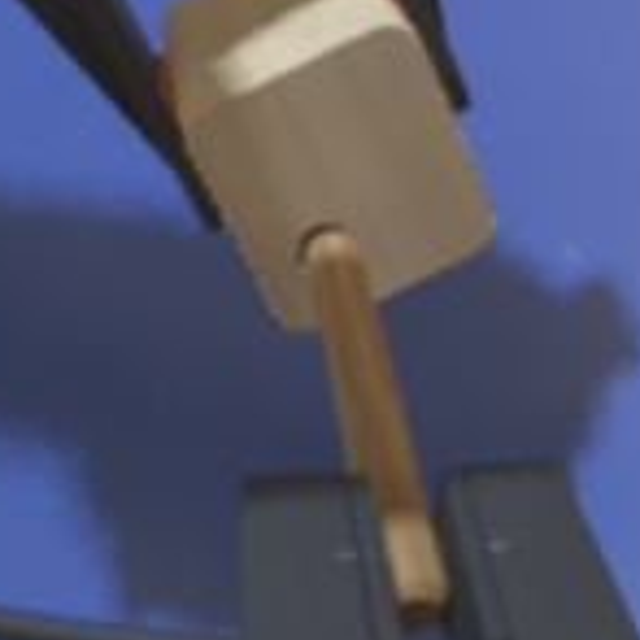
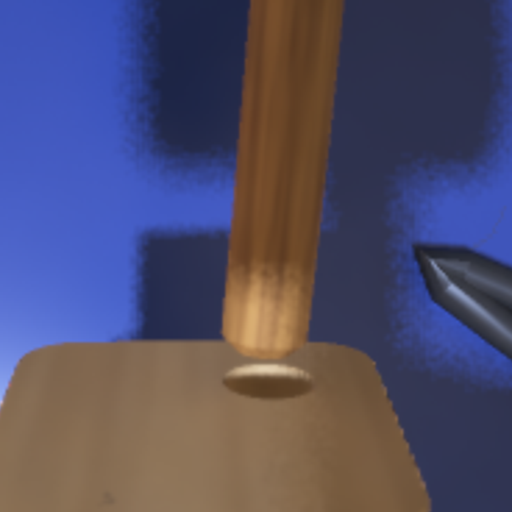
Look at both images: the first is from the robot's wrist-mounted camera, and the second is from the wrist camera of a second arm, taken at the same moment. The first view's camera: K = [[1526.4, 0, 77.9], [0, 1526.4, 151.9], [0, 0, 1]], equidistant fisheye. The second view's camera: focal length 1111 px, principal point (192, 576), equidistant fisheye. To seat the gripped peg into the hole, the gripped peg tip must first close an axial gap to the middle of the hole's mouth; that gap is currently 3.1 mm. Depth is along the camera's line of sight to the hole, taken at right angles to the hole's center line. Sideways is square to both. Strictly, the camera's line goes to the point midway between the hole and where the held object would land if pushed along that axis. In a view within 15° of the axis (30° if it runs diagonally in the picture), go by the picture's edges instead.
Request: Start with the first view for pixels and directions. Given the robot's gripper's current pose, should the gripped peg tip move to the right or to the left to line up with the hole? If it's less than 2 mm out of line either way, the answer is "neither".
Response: neither

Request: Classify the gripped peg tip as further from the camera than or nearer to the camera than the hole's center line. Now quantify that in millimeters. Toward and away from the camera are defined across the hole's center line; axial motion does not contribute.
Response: 1 mm nearer

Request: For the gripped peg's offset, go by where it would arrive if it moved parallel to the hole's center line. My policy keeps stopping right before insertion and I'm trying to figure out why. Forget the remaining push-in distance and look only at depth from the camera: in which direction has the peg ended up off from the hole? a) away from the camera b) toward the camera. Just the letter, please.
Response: b

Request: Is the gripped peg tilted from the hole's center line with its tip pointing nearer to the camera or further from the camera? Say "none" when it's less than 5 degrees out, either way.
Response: none

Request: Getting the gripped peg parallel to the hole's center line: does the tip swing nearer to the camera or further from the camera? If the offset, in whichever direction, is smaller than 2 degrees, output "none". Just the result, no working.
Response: further

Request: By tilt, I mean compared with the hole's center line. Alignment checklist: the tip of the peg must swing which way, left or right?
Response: left
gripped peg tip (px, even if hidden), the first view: (331, 251)
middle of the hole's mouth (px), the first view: (326, 251)
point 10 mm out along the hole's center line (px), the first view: (341, 290)
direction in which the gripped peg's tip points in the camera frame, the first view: [0.02, -0.45, 0.89]
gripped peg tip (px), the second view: (262, 350)
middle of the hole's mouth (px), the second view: (269, 381)
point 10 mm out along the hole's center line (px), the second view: (273, 256)
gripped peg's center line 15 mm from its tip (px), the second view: (282, 153)
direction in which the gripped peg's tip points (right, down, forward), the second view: [-0.07, 0.87, 0.49]
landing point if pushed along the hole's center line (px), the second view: (261, 388)
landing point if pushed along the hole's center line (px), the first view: (326, 239)
